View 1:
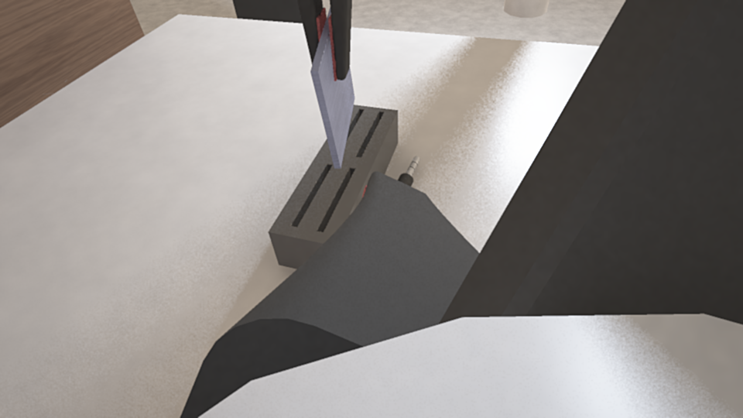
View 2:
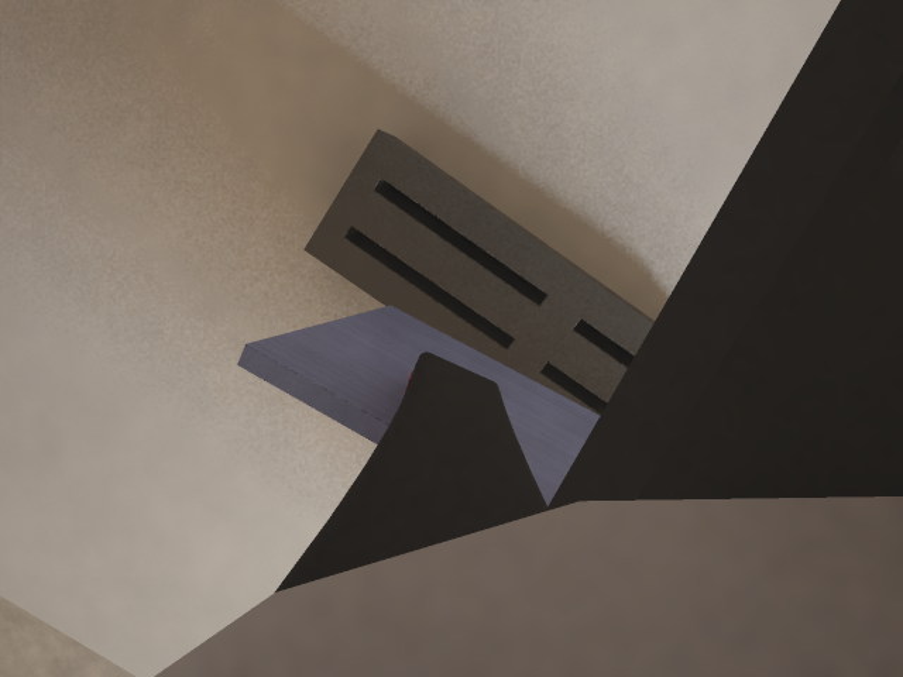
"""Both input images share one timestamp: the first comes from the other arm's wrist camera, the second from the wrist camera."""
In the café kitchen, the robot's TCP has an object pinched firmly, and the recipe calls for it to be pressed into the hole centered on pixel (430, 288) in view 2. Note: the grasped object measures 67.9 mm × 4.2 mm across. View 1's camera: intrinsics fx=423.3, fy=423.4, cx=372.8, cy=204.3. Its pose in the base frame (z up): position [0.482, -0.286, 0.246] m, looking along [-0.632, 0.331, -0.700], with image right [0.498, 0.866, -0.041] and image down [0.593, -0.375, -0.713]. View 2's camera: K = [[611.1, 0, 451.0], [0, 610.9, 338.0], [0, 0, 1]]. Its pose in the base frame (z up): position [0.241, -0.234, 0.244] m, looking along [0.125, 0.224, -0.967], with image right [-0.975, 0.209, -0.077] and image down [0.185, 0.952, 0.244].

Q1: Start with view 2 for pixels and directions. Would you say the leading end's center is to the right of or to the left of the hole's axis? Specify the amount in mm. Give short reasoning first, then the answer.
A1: Leading end at (490, 365), hole at (430, 288)
Gap along the axis ≈ 39.7 mm
Pushed straight in, it lands at (491, 332)
Its miss has a component of 61.9 px to the right
Scale that way ≈ 2.87 px/mm
Offset = 61.9 / 2.87 = 21.6 mm
=> right, 21.6 mm

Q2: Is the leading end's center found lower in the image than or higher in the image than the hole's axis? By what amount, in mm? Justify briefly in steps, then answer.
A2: Leading end at (490, 365), hole at (430, 288)
Gap along the axis ≈ 39.7 mm
Pushed straight in, it lands at (491, 332)
Its miss has a component of 43.3 px toward the bottom of the picture
Scale that way ≈ 2.82 px/mm
Offset = 43.3 / 2.82 = 15.4 mm
=> lower, 15.4 mm

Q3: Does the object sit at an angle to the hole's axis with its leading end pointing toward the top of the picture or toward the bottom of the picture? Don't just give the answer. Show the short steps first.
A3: Leading end at (490, 365)
10 mm back along its center line: (483, 372)
If it were straight, that would be at (489, 376)
The difference has a component of 3.5 px toward the top of the picture
At about 3.53 px/mm, that's 3.5 / 3.53 = 1.0 mm
Its back end leans asin(1.0 / 10) = 6° that way, so its leading end points toward the bottom of the picture
=> down

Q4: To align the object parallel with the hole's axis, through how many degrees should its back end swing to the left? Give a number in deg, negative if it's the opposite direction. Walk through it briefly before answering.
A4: Leading end at (490, 365)
10 mm back along its center line: (483, 372)
If it were straight, that would be at (489, 376)
The difference has a component of 5.8 px to the left
At about 3.7 px/mm, that's 5.8 / 3.7 = 1.6 mm
Its back end leans asin(1.6 / 10) = 9° that way, so its leading end points to the right
=> -9

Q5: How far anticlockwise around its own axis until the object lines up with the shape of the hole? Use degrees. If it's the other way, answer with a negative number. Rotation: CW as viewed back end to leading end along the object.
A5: -10

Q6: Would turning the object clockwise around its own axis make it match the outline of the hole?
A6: yes
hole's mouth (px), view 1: (337, 197)
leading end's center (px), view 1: (345, 131)
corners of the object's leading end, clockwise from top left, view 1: (349, 98), (355, 98), (340, 168), (334, 168)
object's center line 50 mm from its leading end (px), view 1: (333, 72)
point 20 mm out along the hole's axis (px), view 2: (423, 299)
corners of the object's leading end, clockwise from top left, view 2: (390, 305), (601, 416), (594, 429), (385, 317)
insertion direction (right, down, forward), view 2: [0.08, -0.24, 0.97]
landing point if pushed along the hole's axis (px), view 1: (349, 174)

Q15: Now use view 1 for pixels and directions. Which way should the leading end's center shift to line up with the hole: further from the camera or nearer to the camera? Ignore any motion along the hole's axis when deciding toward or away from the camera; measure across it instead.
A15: nearer

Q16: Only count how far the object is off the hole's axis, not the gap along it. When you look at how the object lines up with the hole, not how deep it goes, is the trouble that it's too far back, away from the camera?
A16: Yes

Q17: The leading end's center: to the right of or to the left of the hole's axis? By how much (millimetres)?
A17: right, 11.2 mm

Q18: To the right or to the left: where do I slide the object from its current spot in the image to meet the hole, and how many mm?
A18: To the left, 11.2 mm
